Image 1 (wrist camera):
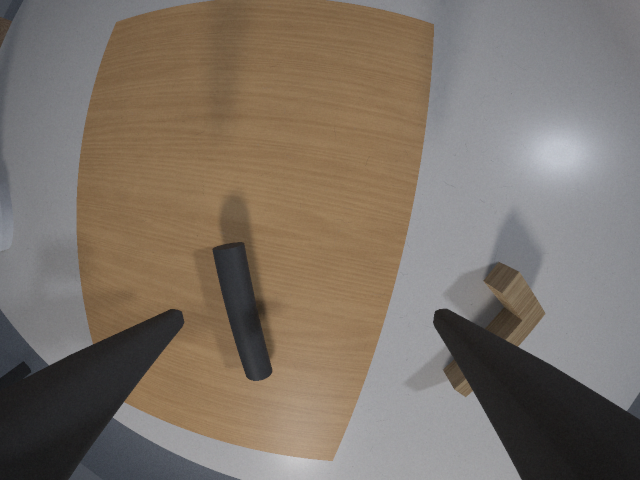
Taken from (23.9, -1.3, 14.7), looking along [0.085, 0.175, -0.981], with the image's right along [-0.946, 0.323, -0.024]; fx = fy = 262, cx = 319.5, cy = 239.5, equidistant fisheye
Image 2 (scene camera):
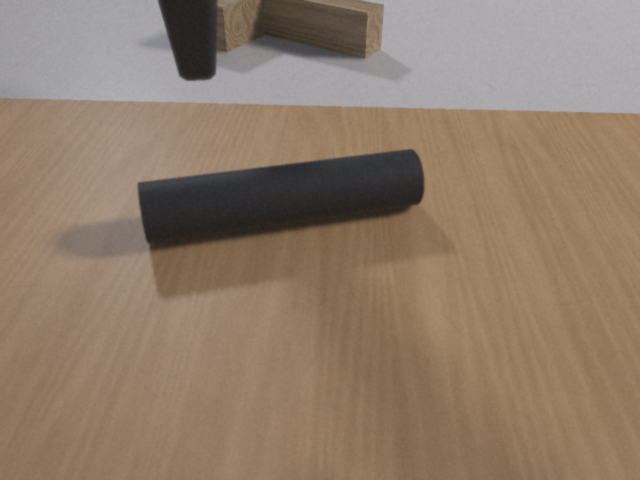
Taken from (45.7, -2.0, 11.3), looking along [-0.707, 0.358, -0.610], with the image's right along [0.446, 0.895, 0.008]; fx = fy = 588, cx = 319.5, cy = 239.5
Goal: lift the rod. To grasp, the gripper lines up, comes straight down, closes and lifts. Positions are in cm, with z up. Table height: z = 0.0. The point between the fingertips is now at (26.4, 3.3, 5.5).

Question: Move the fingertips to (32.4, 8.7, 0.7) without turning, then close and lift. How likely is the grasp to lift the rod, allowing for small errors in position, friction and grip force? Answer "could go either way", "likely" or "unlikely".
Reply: could go either way

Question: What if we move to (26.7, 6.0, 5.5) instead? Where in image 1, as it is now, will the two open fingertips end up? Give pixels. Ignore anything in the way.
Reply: (206, 367) and (435, 366)

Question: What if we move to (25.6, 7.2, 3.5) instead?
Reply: (247, 360) and (443, 353)

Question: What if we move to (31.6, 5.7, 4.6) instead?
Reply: (147, 361) and (333, 381)

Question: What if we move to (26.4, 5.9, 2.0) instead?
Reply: (232, 328) and (418, 326)

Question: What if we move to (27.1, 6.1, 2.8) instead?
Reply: (220, 341) and (413, 340)

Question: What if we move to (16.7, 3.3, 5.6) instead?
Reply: (408, 249) and (582, 242)

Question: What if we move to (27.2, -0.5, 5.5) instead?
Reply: (138, 241) and (397, 236)
